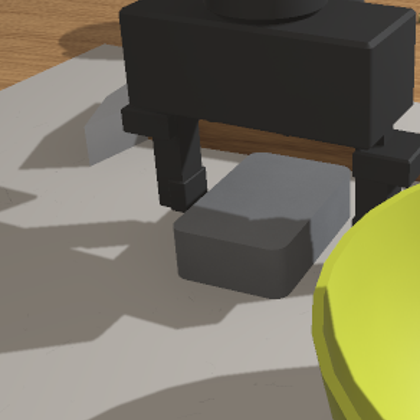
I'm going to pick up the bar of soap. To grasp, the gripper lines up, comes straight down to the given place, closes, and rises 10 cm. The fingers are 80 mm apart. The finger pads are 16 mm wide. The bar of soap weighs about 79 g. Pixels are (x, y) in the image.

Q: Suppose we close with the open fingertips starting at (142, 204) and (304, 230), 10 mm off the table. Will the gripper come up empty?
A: Yes
